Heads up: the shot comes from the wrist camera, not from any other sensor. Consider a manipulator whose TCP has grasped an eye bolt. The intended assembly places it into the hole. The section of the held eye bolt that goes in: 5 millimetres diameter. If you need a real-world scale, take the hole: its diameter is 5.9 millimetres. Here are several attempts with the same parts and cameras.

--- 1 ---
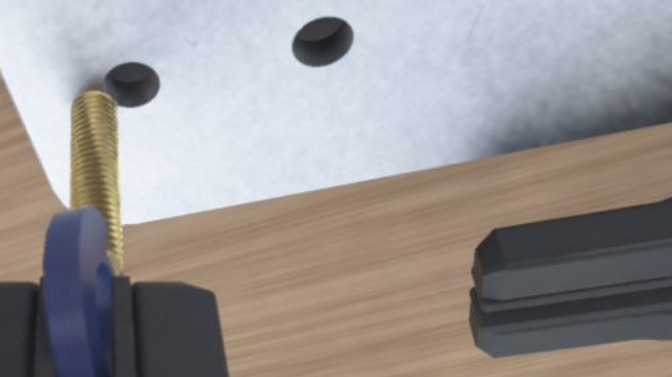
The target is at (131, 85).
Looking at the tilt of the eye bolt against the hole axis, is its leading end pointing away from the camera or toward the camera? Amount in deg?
0.0 degrees

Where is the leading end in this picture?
(94, 108)

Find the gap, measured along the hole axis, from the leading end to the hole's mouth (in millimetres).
0.2 mm

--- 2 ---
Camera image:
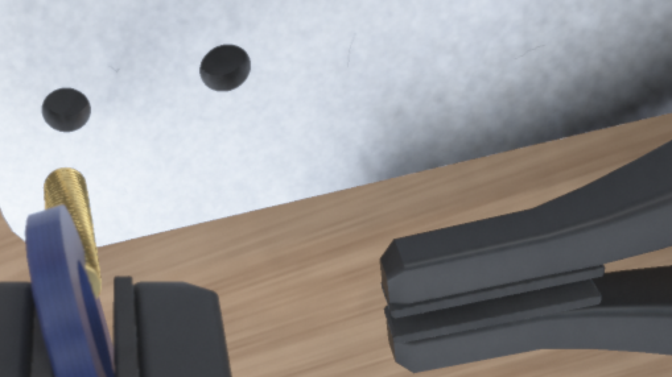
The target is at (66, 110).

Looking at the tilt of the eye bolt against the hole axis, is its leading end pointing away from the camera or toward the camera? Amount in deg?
Away, 8.1 degrees

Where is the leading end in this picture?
(65, 186)

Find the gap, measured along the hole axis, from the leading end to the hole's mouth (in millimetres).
11.6 mm

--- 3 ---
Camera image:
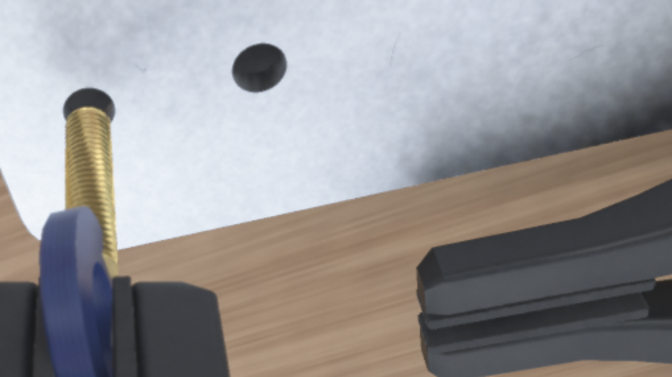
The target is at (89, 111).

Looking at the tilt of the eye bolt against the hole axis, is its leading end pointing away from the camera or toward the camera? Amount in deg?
Toward, 4.7 degrees

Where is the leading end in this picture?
(87, 125)

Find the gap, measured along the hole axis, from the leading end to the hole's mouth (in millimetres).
5.5 mm

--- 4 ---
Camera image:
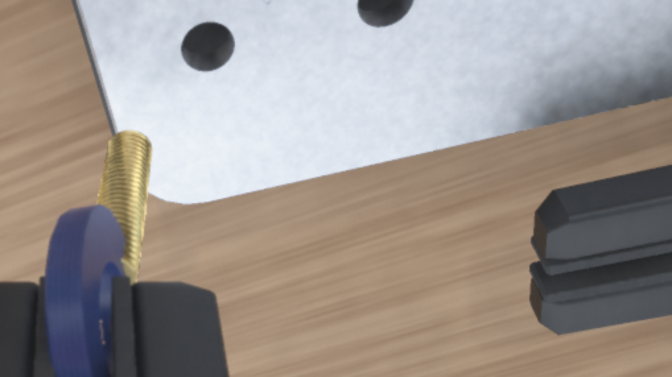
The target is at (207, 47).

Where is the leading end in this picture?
(130, 148)

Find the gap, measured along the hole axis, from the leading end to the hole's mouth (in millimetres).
9.2 mm

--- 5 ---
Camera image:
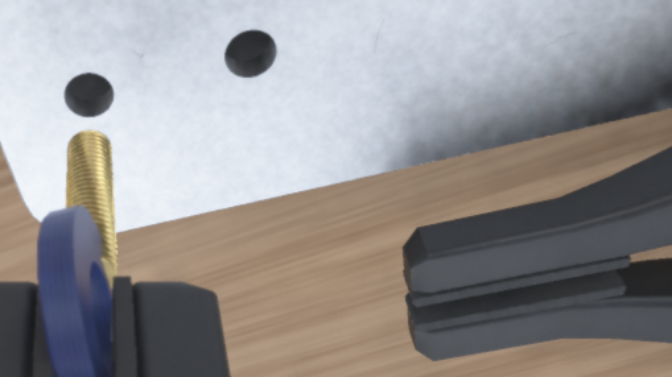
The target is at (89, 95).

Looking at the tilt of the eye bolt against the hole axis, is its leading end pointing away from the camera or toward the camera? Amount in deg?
0.0 degrees

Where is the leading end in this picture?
(89, 148)

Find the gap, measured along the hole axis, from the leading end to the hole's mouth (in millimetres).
11.4 mm

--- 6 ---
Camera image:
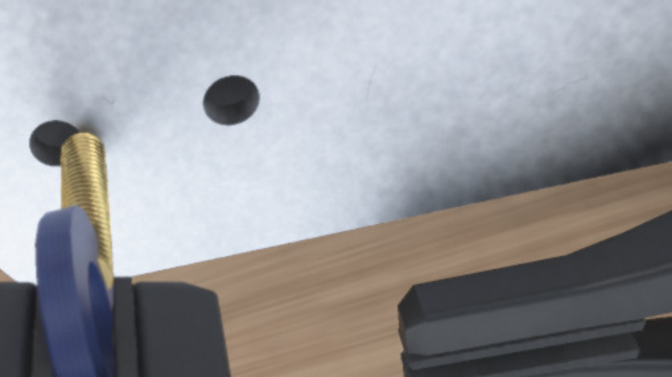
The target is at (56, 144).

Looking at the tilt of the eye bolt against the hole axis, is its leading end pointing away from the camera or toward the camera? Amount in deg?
Away, 1.1 degrees

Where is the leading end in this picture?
(83, 151)

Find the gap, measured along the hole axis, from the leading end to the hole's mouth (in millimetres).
0.2 mm

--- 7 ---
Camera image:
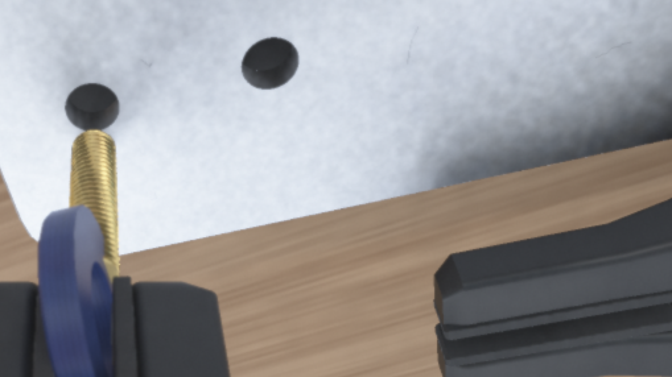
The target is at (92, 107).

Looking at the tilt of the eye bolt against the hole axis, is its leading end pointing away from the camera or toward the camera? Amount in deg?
0.0 degrees

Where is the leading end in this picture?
(93, 148)

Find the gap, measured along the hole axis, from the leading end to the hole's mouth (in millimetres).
2.4 mm

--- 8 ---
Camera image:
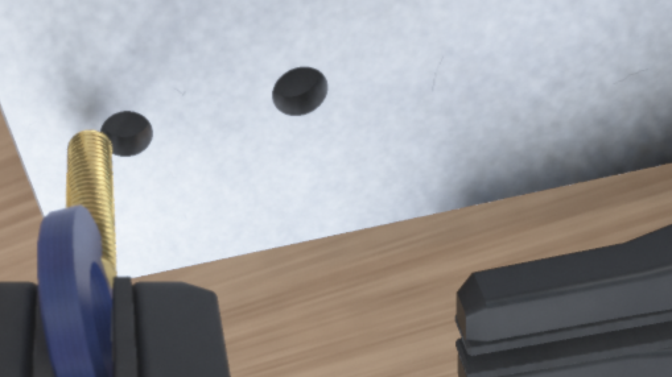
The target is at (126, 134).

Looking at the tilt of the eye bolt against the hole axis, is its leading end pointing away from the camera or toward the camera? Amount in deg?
0.0 degrees

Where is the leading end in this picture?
(89, 148)

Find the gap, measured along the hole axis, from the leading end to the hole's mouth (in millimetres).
3.0 mm
